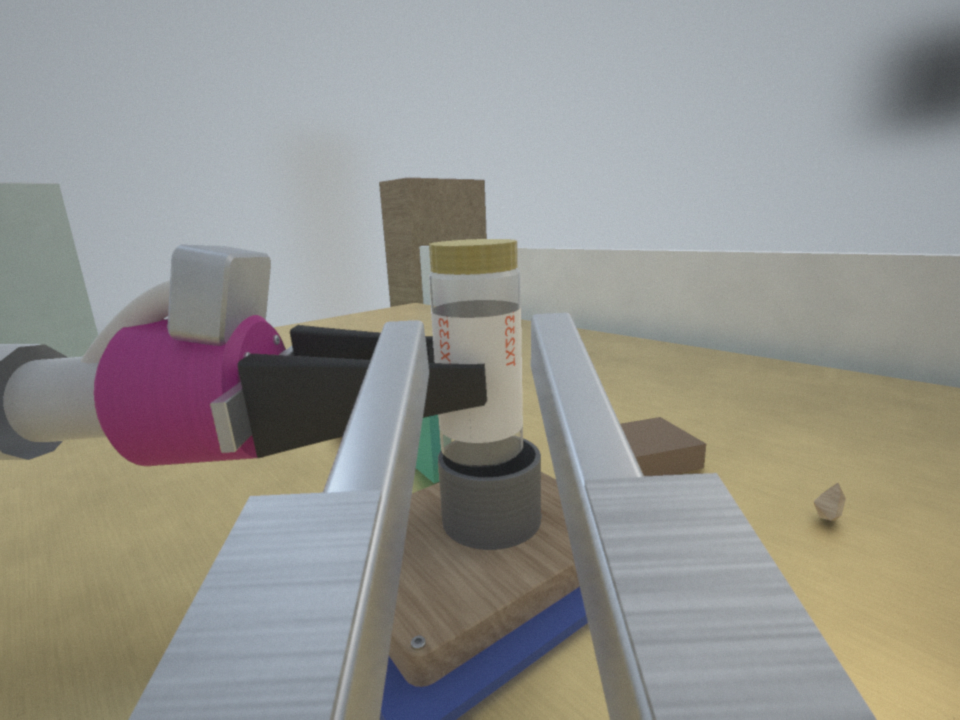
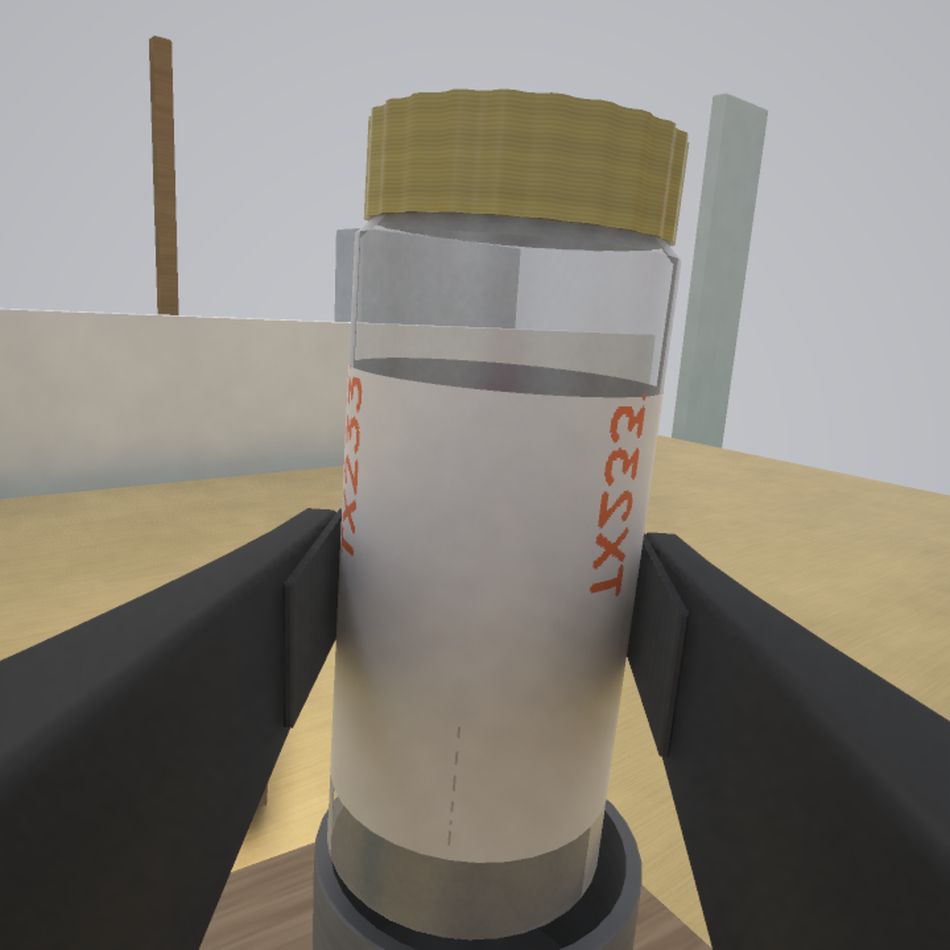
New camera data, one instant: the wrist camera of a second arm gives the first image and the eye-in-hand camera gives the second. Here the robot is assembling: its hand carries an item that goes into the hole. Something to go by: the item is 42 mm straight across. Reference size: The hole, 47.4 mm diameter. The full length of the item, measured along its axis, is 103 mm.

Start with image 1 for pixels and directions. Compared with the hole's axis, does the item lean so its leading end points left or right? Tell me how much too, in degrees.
0°
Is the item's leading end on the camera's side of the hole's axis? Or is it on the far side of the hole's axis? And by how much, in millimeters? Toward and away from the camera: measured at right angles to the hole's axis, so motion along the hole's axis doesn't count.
2.5 mm to the far side
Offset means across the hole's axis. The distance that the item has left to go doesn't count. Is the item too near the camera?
No
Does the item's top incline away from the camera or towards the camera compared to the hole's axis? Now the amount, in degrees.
1° towards
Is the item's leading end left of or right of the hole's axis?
Left
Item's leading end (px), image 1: (482, 448)
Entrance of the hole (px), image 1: (489, 454)
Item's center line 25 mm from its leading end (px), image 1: (480, 403)
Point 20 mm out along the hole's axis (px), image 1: (487, 417)
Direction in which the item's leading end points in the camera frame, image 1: [0.04, 0.95, 0.30]
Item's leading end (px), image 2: (462, 839)
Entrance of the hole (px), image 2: (478, 837)
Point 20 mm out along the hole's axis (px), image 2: (486, 726)
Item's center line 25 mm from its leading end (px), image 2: (475, 695)
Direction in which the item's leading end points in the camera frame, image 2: [-0.08, 0.97, 0.22]
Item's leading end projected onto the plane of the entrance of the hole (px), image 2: (461, 850)
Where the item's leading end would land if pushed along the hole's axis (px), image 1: (482, 452)
